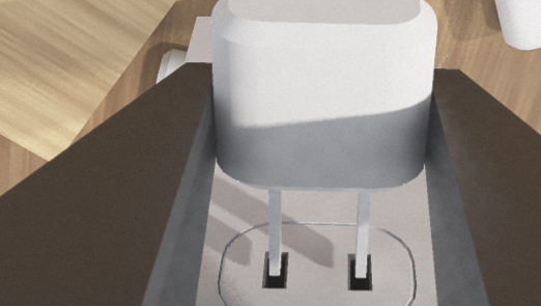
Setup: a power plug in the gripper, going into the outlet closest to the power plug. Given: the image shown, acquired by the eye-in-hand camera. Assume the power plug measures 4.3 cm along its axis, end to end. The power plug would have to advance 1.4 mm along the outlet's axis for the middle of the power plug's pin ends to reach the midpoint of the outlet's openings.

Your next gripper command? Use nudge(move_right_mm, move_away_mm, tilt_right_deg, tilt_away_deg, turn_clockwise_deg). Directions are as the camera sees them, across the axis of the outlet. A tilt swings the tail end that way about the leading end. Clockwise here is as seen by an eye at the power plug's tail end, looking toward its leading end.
nudge(0.0, 0.1, 0, 0, 0)

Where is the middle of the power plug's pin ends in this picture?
(317, 264)

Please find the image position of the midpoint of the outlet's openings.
(317, 270)

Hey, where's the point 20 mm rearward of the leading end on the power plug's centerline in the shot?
(320, 153)

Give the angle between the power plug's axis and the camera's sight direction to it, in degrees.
50

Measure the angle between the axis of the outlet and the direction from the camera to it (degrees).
49

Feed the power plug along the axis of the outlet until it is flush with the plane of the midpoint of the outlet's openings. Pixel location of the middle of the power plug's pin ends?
(317, 271)

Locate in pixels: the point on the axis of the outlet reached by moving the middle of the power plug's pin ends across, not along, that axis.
(317, 263)
